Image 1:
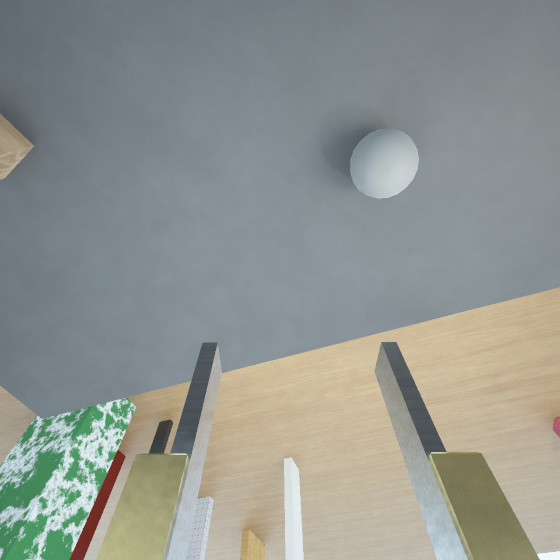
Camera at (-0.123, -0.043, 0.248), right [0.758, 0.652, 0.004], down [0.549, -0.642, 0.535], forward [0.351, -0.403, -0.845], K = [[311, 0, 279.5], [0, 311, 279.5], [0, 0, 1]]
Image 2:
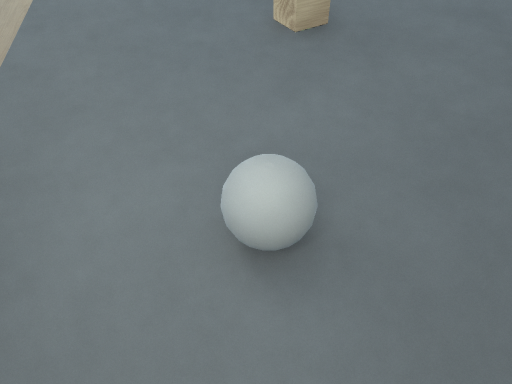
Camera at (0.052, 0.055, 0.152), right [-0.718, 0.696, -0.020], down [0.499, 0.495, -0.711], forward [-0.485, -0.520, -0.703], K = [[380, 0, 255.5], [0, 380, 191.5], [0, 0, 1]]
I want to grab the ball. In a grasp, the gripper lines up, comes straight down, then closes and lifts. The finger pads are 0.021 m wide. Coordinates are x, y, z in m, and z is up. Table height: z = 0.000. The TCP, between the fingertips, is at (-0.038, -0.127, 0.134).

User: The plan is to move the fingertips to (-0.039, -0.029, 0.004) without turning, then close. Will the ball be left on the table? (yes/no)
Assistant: no

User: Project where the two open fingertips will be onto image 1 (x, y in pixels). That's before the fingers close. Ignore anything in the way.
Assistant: (321, 154) and (431, 153)

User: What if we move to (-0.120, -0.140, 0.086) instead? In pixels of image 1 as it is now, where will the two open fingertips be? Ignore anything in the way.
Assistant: (100, 240) and (242, 239)

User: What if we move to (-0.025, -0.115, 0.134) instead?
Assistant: (253, 357) and (410, 356)

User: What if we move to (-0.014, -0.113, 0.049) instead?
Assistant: (273, 278) and (381, 278)

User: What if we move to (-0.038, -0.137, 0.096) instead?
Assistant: (220, 321) and (347, 320)
